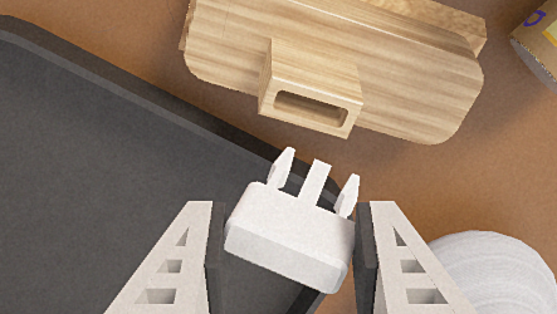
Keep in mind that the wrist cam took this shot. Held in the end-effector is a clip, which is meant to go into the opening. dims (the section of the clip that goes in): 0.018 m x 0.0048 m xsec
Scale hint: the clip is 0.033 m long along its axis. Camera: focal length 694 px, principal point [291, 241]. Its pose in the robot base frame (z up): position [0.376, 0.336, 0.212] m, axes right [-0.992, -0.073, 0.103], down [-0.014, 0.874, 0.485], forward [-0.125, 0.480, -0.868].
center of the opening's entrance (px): [310, 109]
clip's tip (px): [319, 170]
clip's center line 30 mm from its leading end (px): [286, 249]
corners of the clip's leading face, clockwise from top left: [287, 146], [360, 176], [351, 194], [280, 165]
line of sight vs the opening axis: 32°
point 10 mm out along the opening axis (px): [312, 131]
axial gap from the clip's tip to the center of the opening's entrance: 39.0 mm
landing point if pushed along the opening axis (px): [311, 77]
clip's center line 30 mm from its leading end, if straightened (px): [329, 272]
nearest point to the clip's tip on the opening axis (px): [318, 205]
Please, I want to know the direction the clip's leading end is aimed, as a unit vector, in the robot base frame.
[-0.32, -0.10, -0.94]
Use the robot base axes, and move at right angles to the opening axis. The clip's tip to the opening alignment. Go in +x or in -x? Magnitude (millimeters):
-x, 0.9 mm
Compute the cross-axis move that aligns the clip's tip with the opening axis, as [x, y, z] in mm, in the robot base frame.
[-0.9, 8.9, -2.1]
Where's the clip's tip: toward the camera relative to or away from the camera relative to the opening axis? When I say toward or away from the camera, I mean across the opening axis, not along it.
toward
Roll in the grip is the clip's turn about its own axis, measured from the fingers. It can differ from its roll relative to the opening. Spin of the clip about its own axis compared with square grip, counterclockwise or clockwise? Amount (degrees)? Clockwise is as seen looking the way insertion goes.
clockwise, 19°
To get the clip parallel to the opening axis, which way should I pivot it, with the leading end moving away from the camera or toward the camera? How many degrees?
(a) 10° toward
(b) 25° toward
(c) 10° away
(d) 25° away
a
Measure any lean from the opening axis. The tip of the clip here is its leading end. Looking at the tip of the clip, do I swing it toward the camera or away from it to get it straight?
Toward
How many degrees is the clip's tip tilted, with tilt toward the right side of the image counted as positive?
14°
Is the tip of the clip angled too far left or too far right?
Too far right
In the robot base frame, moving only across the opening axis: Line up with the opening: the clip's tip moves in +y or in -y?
+y
